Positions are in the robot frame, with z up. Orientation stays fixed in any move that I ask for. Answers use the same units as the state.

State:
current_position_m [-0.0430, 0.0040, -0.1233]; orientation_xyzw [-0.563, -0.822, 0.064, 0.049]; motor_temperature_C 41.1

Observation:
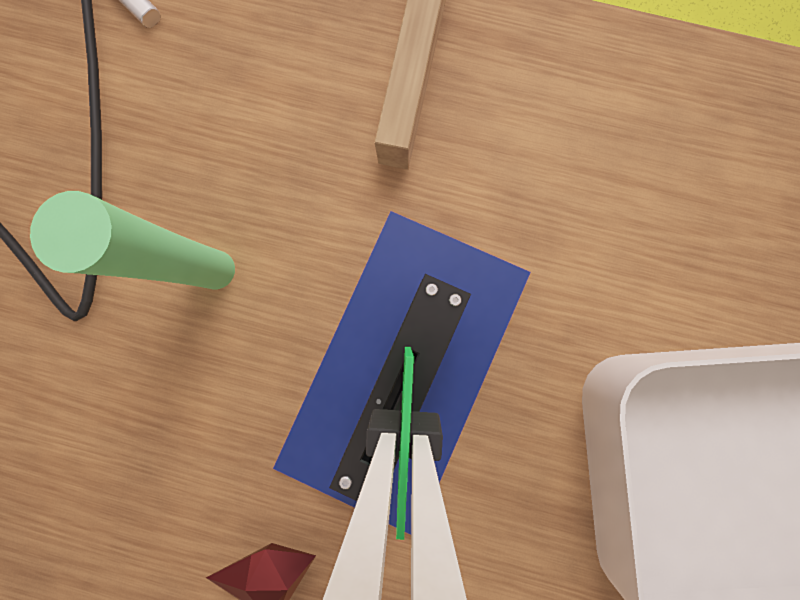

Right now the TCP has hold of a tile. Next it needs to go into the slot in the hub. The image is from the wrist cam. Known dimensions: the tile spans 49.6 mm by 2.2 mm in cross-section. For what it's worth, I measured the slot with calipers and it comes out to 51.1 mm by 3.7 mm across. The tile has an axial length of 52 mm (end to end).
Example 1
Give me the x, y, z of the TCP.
[-0.0430, 0.0040, -0.1233]

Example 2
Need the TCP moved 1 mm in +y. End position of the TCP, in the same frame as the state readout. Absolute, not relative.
[-0.0430, 0.0050, -0.1233]
